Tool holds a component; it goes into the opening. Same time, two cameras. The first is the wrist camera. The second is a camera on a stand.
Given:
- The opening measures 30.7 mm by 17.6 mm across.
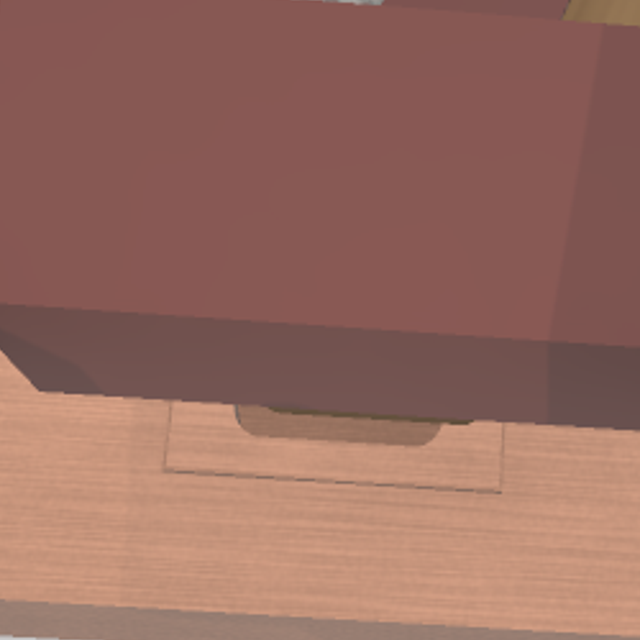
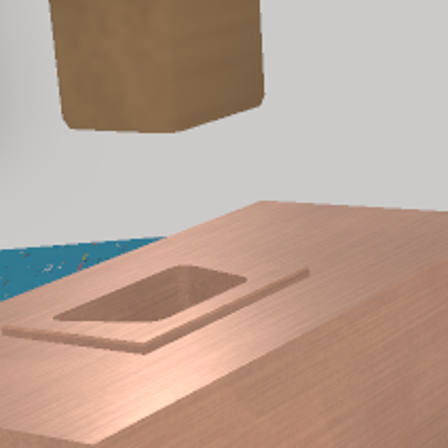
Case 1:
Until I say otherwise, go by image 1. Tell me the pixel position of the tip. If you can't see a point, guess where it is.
(377, 340)

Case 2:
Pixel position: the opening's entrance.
(342, 370)

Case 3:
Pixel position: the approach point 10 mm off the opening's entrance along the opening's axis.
(342, 345)

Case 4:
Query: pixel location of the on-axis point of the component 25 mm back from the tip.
(378, 278)

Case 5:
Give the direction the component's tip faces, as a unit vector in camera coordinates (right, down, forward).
[-0.08, 0.28, 0.96]

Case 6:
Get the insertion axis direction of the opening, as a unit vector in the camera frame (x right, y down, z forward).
[-0.09, 0.34, 0.93]

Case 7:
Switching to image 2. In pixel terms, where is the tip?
(175, 113)

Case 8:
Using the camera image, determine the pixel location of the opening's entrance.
(160, 294)

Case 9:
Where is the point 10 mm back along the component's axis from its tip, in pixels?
(169, 41)

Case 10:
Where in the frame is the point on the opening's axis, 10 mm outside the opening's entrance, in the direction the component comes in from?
(151, 229)

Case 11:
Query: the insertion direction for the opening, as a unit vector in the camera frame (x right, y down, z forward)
[0.08, 0.91, 0.40]

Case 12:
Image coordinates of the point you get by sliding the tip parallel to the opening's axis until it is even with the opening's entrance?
(197, 289)

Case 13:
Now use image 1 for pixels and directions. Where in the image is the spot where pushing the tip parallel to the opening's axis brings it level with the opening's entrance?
(373, 404)

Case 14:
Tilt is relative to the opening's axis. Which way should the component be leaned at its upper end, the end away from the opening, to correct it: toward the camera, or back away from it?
Back away from it

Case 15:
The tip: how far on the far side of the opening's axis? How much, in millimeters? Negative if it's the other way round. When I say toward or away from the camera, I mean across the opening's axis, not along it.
-4.2

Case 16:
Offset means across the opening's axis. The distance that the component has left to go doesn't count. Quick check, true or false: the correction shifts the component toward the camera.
False

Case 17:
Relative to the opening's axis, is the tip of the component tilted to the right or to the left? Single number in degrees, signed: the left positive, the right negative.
-1

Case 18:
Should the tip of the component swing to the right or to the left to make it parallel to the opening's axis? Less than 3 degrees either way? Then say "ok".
ok
